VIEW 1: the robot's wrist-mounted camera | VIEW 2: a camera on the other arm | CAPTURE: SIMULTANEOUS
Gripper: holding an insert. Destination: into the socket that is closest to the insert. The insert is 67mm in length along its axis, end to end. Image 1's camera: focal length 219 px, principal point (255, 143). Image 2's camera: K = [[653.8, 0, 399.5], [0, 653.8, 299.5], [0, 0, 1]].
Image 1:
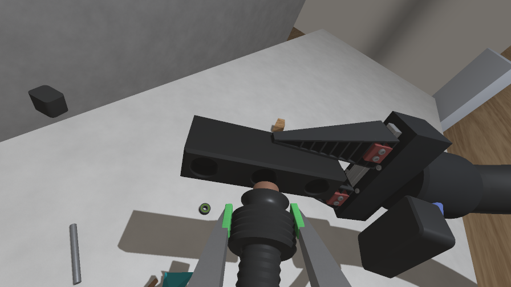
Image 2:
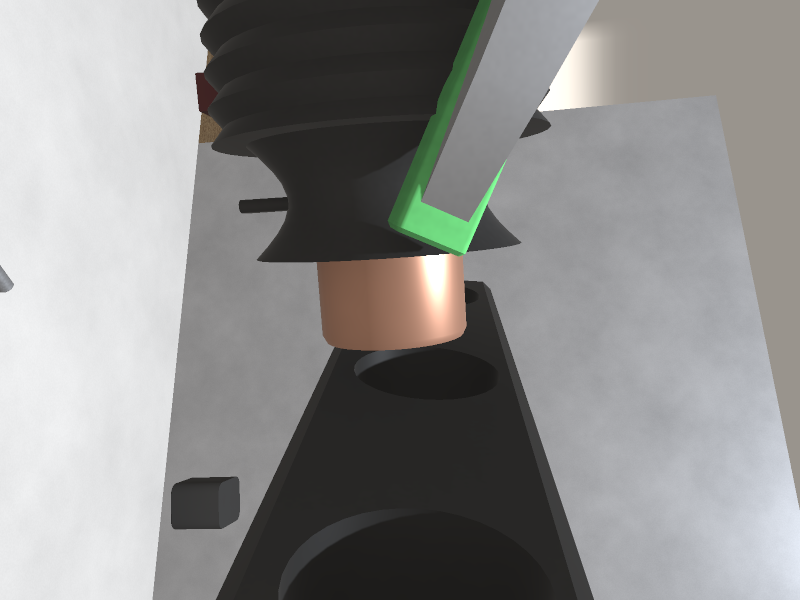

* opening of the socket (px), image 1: (263, 178)
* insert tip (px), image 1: (265, 188)
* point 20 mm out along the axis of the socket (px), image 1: (266, 200)
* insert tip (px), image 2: (395, 335)
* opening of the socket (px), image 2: (426, 370)
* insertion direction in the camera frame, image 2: [-0.05, 0.97, 0.26]
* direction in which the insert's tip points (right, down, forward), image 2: [0.07, 0.99, 0.13]
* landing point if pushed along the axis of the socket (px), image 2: (393, 375)
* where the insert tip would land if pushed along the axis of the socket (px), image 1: (265, 182)

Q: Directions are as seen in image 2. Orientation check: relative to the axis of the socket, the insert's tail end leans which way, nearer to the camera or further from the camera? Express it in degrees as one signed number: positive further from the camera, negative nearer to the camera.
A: 7

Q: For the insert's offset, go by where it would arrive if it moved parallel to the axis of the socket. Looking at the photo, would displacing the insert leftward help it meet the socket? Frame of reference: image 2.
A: No

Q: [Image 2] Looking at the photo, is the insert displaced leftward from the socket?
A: Yes

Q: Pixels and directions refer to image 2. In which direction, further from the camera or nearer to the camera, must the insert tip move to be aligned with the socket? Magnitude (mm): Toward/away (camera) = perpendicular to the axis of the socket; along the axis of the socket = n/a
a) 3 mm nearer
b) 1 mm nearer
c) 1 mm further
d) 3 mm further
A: d

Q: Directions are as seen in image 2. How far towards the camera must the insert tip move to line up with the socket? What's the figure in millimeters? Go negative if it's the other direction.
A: -3
